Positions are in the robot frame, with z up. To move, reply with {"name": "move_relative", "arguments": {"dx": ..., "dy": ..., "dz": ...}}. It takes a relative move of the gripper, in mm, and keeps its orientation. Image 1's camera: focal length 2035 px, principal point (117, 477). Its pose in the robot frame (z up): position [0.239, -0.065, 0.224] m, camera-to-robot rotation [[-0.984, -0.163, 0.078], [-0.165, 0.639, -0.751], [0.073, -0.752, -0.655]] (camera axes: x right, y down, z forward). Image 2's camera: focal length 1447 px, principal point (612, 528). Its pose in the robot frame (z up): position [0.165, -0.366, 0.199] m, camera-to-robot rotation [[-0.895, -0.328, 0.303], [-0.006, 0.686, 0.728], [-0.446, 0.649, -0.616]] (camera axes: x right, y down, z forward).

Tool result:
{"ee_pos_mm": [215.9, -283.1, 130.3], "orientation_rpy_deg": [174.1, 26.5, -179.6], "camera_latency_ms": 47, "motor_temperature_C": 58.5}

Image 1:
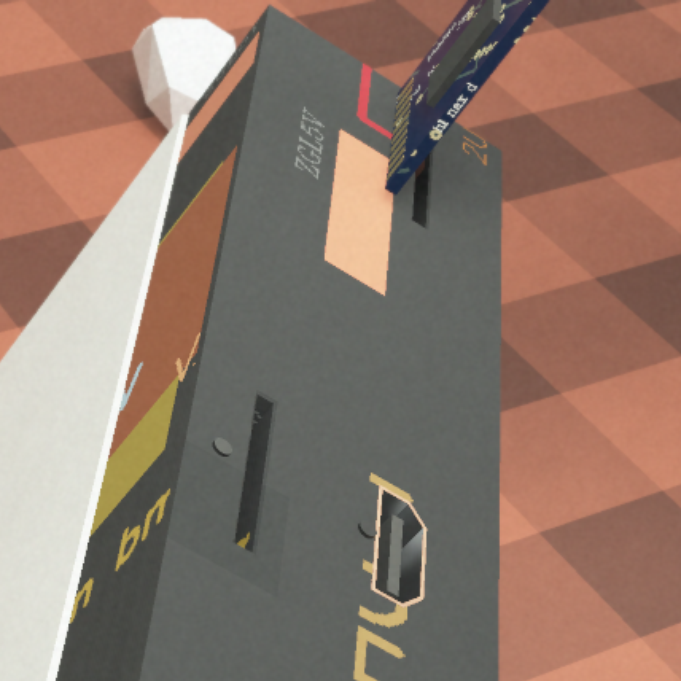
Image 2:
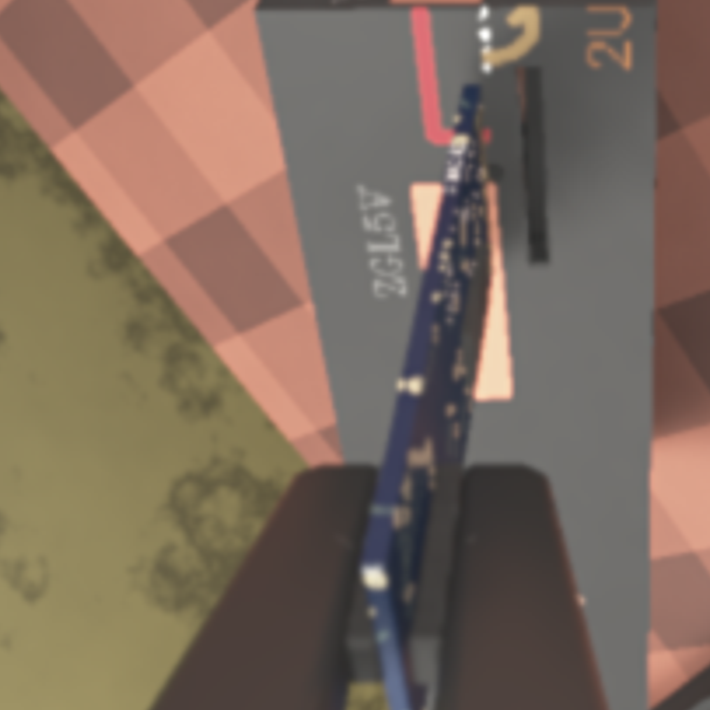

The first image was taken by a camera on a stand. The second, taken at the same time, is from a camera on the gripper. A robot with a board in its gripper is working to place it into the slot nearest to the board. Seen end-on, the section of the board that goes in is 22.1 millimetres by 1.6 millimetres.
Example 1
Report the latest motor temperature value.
58.5 C
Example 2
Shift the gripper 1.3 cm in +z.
{"name": "move_relative", "arguments": {"dx": 0.0, "dy": 0.0, "dz": 13.0}}
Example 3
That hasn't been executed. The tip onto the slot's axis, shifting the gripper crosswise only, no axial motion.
{"name": "move_relative", "arguments": {"dx": -4.8, "dy": -0.2, "dz": -2.4}}
